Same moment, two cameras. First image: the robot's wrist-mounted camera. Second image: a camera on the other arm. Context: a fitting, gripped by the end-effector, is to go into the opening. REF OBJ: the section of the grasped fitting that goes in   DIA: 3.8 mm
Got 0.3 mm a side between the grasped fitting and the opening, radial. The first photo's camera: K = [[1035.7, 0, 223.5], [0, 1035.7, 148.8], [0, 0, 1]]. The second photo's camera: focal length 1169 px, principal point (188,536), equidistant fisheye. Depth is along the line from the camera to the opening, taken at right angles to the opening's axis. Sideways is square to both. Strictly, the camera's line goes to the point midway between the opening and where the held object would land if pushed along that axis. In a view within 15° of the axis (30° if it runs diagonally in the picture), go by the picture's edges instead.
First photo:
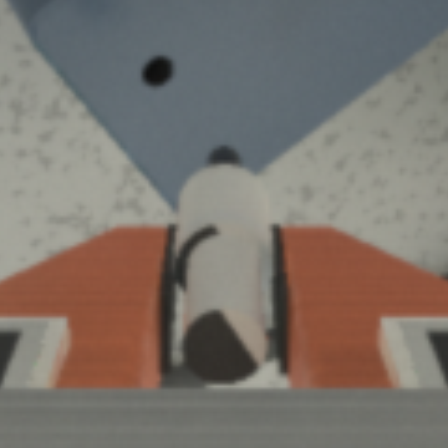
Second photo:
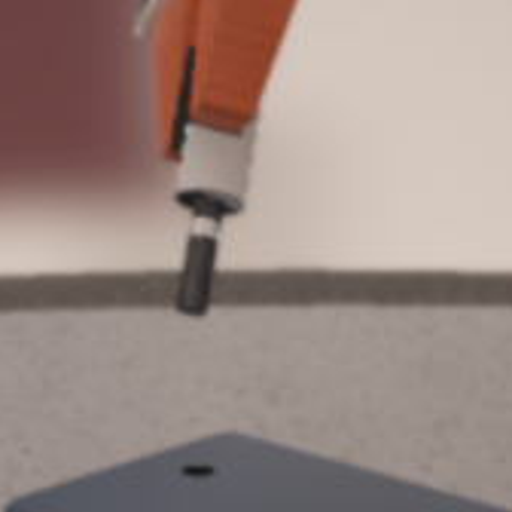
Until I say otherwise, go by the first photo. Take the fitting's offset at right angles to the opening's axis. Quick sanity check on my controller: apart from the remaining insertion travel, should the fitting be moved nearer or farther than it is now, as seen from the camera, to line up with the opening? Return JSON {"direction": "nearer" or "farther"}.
{"direction": "nearer"}

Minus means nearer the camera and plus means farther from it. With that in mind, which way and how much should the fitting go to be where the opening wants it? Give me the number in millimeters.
-1 mm

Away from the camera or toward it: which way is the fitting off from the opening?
away

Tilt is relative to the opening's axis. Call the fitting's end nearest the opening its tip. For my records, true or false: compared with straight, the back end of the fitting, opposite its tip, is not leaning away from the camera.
True

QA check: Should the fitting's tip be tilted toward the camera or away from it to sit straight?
The tip should be tilted 26.3° toward the camera.

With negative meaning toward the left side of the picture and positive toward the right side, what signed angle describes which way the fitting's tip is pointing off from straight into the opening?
+11.0°

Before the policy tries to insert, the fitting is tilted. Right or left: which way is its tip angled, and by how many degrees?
Right, 11.0 degrees
